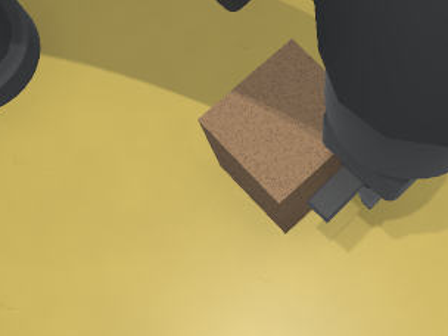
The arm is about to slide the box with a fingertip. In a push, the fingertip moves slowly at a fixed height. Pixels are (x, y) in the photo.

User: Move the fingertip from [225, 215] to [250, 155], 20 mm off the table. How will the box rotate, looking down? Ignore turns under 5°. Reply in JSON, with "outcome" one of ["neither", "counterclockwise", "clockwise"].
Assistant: {"outcome": "clockwise"}
